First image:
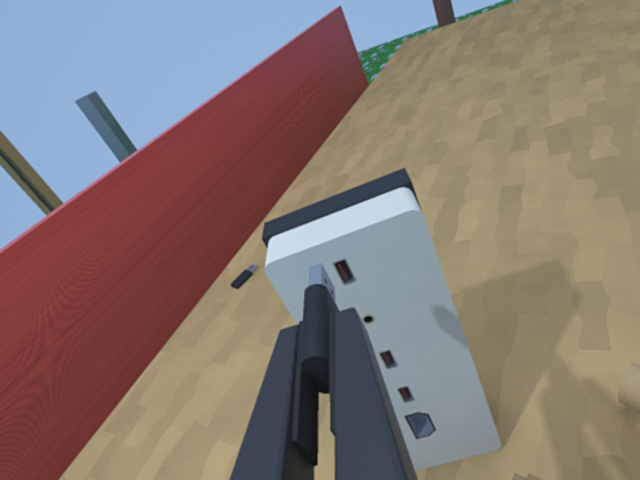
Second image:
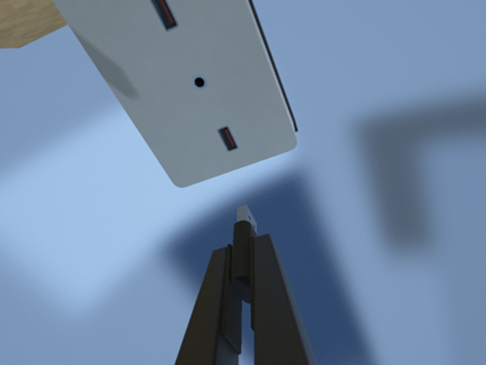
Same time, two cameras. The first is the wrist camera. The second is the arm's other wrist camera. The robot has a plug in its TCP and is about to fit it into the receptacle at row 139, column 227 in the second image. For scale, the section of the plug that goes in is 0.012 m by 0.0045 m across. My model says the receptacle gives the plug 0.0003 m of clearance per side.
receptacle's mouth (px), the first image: (344,272)
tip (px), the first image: (322,277)
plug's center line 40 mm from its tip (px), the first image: (321,375)
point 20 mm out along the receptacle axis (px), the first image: (348,303)
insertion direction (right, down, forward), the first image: [-0.03, -0.53, 0.85]
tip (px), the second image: (247,215)
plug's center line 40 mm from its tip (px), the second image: (247,290)
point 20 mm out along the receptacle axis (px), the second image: (224,159)
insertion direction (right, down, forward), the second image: [0.03, -0.55, 0.83]
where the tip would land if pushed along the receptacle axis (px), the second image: (248,176)
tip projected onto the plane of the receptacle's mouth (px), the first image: (320,229)
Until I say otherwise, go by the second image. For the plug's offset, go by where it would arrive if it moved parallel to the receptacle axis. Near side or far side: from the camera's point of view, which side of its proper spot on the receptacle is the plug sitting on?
Far side
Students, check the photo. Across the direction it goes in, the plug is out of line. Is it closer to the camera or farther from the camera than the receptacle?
Farther
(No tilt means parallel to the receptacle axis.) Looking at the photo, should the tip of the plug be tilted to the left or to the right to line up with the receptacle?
To the right.
